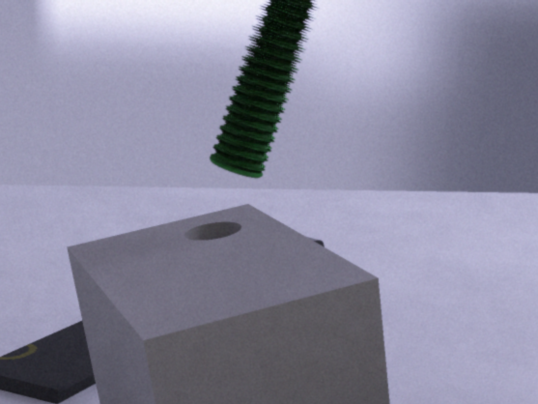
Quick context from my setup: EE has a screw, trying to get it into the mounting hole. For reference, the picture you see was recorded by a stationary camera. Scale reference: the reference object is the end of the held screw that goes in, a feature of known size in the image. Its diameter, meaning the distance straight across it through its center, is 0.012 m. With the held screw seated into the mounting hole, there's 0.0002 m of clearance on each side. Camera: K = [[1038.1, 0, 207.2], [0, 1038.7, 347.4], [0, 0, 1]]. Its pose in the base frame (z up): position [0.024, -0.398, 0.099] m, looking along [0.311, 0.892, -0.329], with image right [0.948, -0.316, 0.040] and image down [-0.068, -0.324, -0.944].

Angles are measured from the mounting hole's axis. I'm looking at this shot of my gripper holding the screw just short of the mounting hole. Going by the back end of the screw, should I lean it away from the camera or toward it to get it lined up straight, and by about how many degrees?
Toward the camera, 2°
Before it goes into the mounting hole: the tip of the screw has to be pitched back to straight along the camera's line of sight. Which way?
Away from the lens
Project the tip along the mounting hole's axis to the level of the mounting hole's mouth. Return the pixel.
(244, 228)
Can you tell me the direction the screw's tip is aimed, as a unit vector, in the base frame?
[-0.25, 0.11, -0.96]
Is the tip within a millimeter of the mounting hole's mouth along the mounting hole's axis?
no
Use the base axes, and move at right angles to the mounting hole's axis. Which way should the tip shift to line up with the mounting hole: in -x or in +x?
-x
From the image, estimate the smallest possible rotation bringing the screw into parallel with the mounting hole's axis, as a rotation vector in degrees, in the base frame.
[-6, -26, -1]
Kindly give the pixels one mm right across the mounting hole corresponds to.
4.7
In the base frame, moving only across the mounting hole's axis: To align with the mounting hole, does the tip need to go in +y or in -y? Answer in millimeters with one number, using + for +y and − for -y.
+3.7
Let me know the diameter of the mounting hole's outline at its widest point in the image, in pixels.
58 px
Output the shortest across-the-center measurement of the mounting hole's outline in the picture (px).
16 px
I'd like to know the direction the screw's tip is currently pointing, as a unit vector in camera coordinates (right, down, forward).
[-0.31, 0.89, 0.34]
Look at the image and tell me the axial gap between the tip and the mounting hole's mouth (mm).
13.0 mm
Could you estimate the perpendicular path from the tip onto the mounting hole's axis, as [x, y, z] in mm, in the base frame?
[-5.6, 3.7, -1.1]
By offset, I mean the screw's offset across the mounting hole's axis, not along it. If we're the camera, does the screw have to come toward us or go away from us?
away from us
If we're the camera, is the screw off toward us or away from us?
toward us
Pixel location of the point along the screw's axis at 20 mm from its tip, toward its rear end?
(267, 73)
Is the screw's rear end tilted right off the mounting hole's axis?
yes
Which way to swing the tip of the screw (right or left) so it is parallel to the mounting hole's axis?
right
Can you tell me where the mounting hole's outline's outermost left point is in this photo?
(184, 235)
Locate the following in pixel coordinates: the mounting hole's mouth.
(213, 230)
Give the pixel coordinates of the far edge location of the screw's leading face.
(234, 163)
